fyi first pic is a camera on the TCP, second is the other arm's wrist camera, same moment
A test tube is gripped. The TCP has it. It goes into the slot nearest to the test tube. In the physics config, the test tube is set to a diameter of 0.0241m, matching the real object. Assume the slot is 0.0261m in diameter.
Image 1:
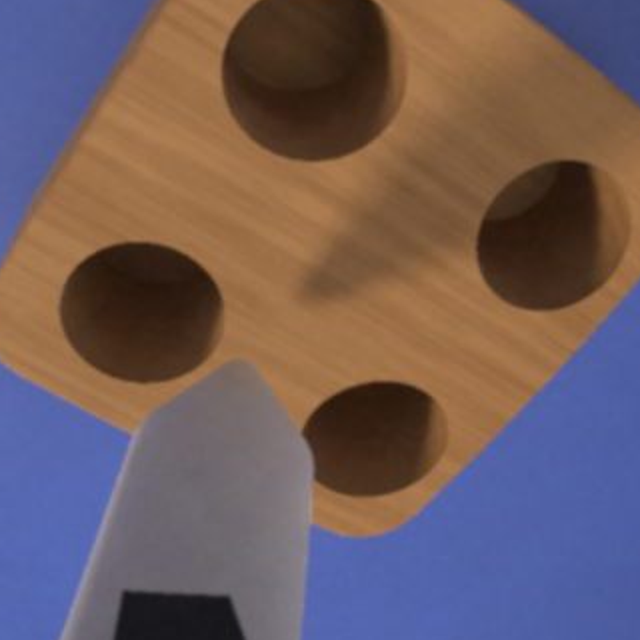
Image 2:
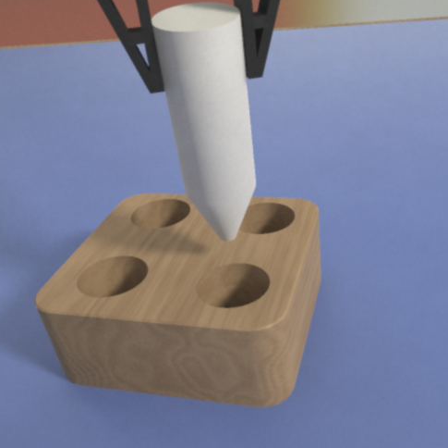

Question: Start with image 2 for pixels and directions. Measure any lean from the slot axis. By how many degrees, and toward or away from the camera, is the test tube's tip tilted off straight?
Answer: 7 degrees, away from the camera.

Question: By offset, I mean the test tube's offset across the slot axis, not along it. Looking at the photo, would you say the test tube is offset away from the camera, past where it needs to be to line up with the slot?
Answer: Yes
